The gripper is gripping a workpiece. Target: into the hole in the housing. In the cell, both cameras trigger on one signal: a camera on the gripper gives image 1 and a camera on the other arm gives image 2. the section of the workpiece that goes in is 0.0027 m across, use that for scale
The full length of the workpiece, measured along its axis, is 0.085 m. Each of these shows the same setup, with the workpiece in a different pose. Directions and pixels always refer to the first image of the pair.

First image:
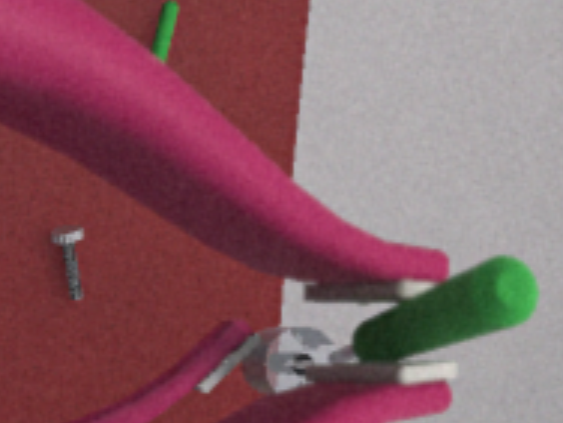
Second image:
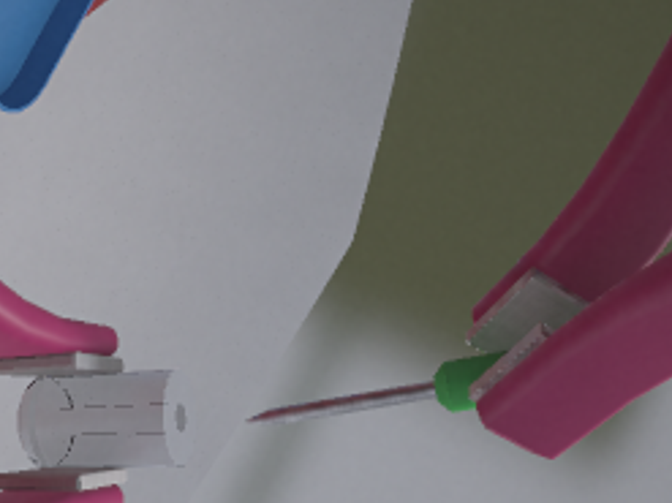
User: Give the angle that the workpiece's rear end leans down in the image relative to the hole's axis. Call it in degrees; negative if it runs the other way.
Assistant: -5.9
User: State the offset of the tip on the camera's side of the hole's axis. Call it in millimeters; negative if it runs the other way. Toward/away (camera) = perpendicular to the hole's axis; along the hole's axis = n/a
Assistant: -2.6

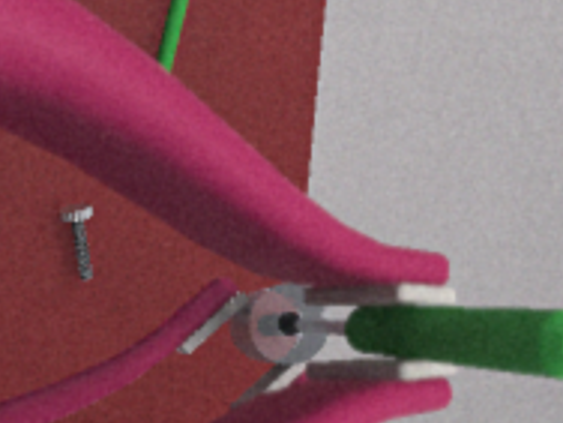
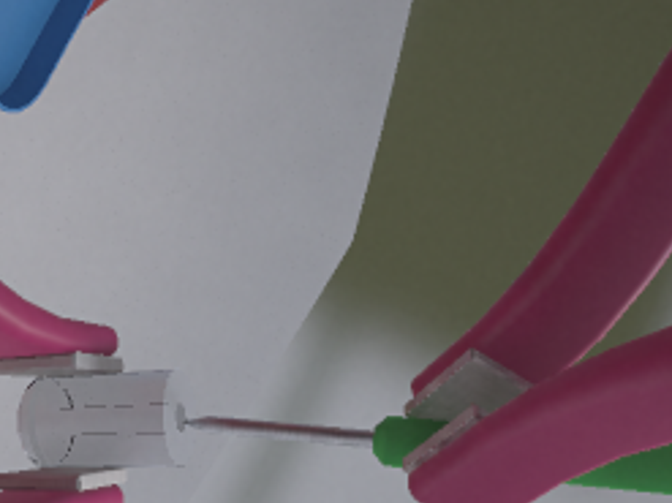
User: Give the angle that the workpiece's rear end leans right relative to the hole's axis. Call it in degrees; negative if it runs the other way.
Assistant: 7.6
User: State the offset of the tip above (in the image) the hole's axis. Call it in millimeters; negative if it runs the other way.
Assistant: 0.0

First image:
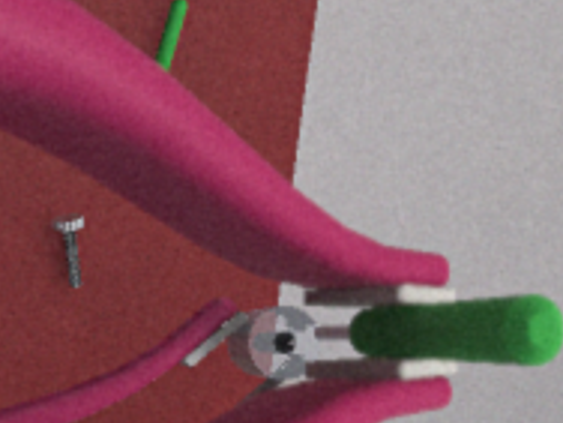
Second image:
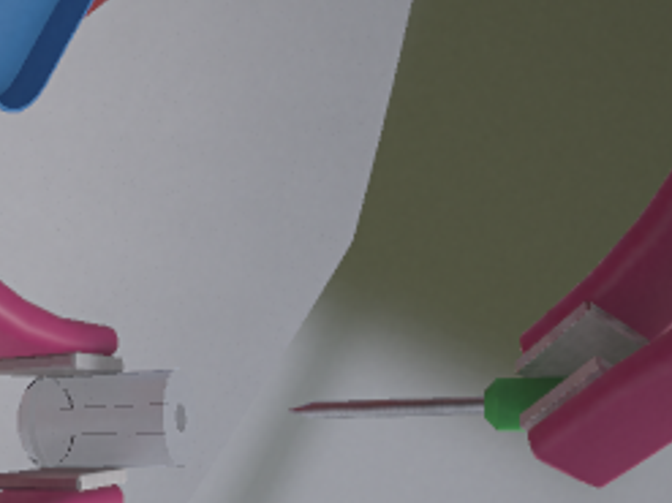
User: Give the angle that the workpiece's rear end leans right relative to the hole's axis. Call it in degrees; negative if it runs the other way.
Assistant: 0.0
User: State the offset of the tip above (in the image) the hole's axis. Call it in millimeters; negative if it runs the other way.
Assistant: 1.8

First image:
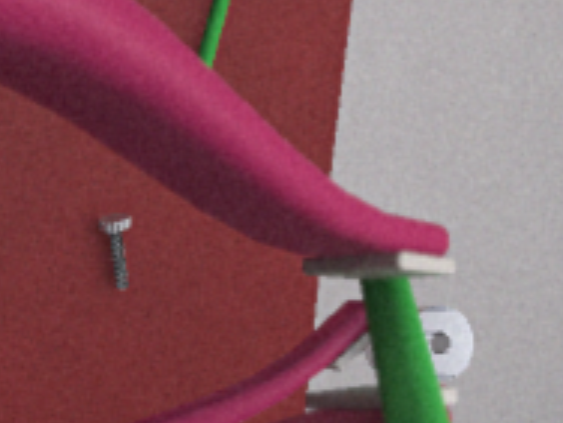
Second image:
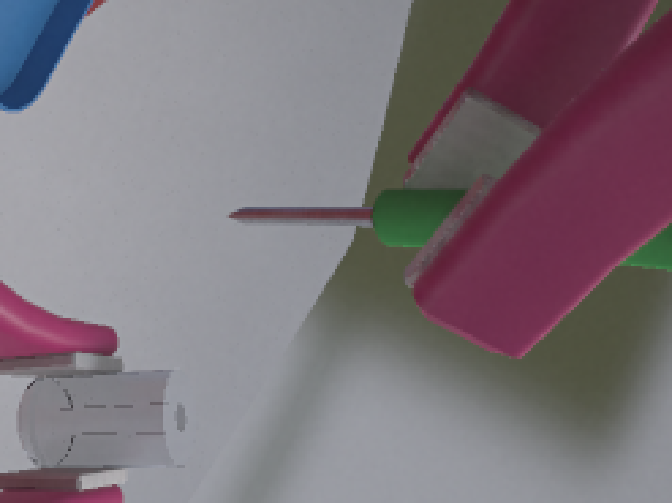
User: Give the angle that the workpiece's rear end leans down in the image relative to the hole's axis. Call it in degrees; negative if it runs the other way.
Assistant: 25.5
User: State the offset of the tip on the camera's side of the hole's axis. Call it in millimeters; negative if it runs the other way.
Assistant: 15.2

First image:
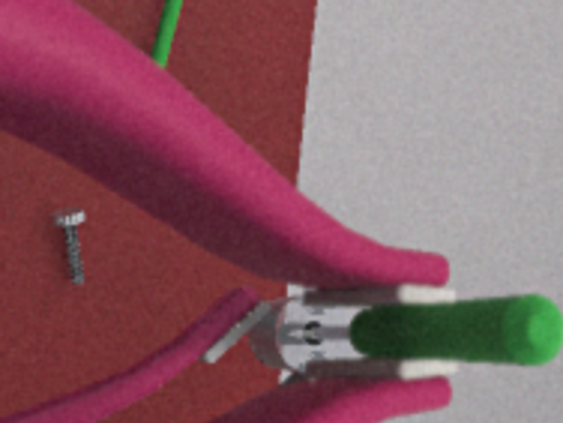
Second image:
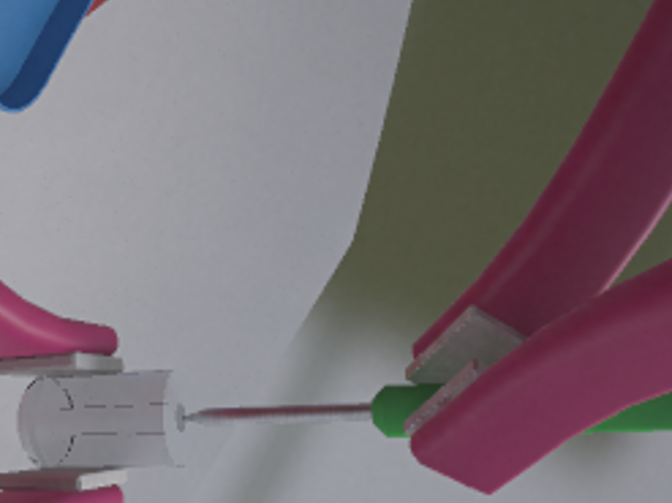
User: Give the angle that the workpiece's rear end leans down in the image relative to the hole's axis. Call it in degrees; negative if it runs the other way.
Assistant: 0.0
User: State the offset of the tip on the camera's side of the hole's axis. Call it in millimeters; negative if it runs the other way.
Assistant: 0.0
